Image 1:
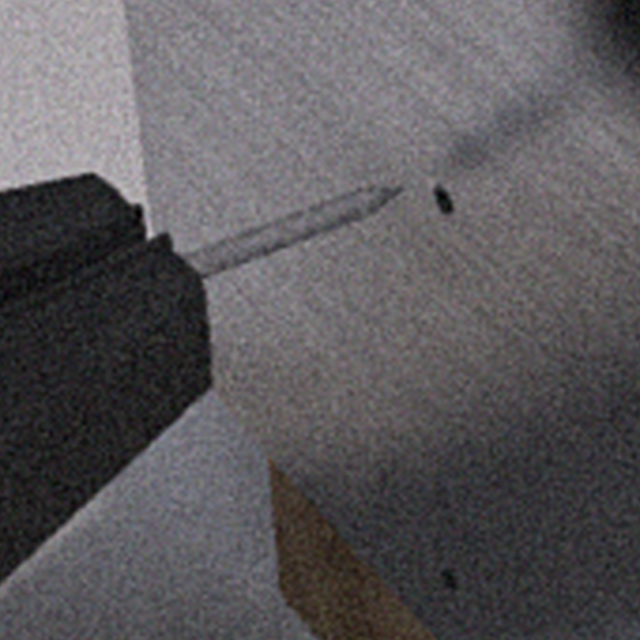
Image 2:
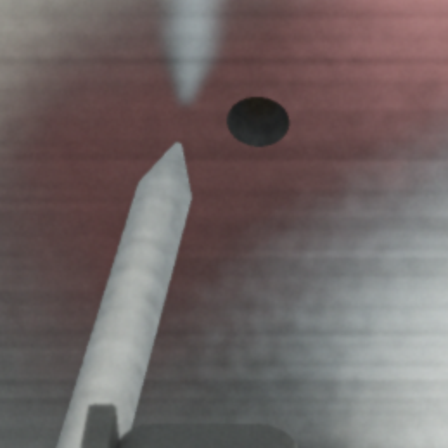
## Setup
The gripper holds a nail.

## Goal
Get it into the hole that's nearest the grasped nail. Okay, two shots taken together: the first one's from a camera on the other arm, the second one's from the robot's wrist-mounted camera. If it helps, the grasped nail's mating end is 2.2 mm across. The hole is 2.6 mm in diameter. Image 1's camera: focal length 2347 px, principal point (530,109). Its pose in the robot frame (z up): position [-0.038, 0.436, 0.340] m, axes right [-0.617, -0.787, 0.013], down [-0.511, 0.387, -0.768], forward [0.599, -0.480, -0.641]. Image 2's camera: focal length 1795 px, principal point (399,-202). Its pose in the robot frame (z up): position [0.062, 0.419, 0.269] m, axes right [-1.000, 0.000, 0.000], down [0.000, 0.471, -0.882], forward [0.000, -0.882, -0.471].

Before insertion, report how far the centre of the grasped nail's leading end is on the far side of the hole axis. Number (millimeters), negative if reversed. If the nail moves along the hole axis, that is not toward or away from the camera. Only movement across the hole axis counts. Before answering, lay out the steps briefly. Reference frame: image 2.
Image 2: leading end at (177,146), hole at (258,121)
Image 1: leading end at (403,187), hole at (444,201)
Let g be the gap along the axis, d the offset away from image 2's camera, and s the offset to the right in image 2
s ≈ -3.1 mm
In image 2 it looks 1.3 mm out along the axis: 0.62 g + 0.78 d + 0.03 s = 1.3
In image 1 it looks 2.2 mm out along the axis: 0.9 g + 0.37 d - 0.24 s = 2.2
Solving: g = 1.3 mm, d = 0.7 mm
Answer: 0.7
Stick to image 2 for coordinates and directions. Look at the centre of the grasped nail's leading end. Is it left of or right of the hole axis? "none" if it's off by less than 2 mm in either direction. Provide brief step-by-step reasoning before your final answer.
Leading end at (177,146), hole at (258,121)
Gap along the axis ≈ 1.4 mm
Pushed straight in, it lands at (181,124)
Its miss has a component of 75.7 px left
Scale that way ≈ 24.1 px/mm
Offset = 75.7 / 24.1 = 3.1 mm
Answer: left
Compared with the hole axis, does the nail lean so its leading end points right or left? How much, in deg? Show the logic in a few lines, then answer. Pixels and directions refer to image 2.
Leading end at (177,146)
10 mm back along its center line: (131,308)
If it were straight, that would be at (147,324)
The difference has a component of 18.1 px left
At about 27.96 px/mm, that's 18.1 / 27.96 = 0.6 mm
Its back end leans asin(0.6 / 10) = 3° that way, so its leading end points right
Answer: 3° right
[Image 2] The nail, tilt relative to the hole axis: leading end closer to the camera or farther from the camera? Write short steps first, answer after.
If it were straight, the nail would be seen about 40° from end-on
It's seen about 36° from end-on
Its back end leans 40 - 36 = 4° closer to the camera, so its leading end points farther from the camera
Answer: farther
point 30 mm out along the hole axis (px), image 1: (92,378)
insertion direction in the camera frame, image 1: [0.79, -0.39, 0.48]
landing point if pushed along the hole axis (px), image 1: (418,179)
